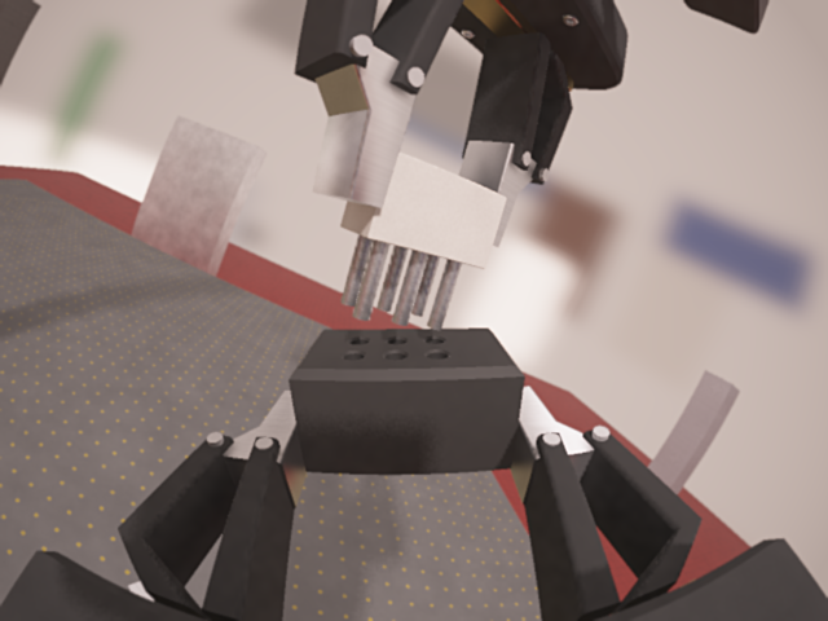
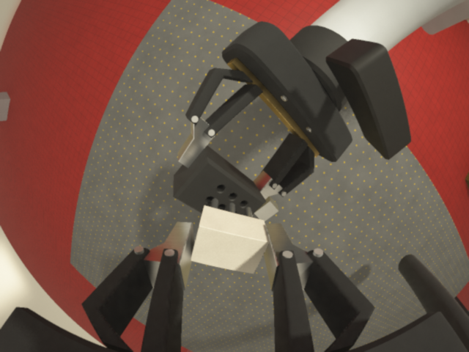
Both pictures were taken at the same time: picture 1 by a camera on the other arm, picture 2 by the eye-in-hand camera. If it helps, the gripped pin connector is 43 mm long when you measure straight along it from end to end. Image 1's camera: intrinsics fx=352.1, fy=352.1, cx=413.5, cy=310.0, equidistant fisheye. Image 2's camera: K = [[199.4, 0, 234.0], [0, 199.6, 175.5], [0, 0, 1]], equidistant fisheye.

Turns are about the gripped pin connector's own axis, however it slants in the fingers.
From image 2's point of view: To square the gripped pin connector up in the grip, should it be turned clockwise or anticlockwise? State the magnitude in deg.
15.4 degrees anticlockwise
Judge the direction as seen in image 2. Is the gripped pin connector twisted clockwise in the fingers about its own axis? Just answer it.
Yes
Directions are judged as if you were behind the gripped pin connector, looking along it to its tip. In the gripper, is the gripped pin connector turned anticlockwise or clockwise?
Clockwise
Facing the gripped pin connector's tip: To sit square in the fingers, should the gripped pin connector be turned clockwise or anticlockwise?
Clockwise
